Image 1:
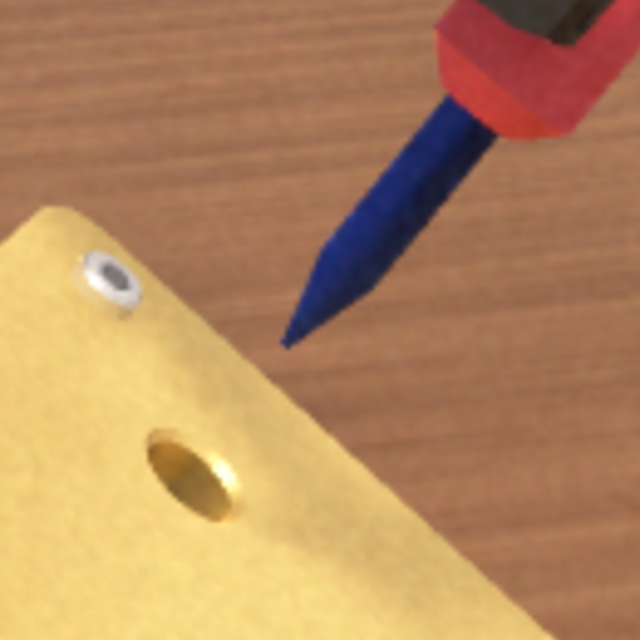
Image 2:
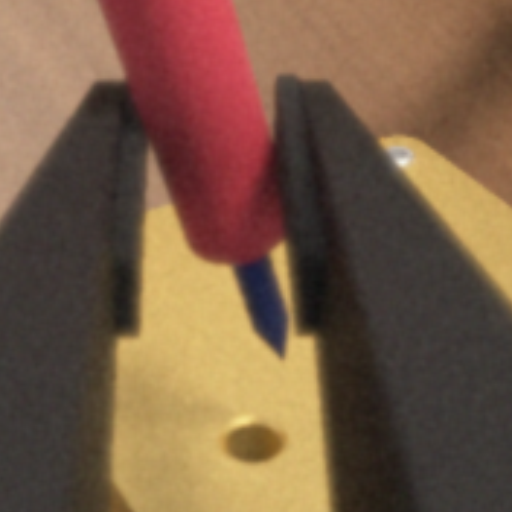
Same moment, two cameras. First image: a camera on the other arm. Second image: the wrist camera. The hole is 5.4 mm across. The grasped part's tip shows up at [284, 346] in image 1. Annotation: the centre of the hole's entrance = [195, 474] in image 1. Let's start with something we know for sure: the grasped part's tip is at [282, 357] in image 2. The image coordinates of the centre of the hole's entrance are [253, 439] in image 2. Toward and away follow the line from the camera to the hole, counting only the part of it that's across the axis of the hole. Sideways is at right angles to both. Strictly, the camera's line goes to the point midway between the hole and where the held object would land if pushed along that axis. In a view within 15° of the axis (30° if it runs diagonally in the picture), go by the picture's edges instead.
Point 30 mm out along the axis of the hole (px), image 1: [573, 72]
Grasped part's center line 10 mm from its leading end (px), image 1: [411, 190]
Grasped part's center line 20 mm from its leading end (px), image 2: [229, 197]
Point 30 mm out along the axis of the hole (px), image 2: [256, 160]
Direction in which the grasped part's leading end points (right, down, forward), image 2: [0.25, 0.82, 0.52]
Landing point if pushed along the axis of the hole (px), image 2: [279, 439]
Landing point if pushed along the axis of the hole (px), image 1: [164, 474]

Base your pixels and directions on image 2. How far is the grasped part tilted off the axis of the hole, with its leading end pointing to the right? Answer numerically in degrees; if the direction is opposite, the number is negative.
12.6

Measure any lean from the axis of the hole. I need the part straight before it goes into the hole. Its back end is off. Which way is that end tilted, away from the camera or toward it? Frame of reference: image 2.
Toward the camera.

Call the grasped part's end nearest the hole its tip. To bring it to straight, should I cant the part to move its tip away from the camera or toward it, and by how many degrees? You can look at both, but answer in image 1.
Tip away from the camera, 16.6°

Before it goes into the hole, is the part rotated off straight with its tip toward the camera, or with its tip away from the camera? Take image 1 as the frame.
It's rotated with its tip toward the camera.
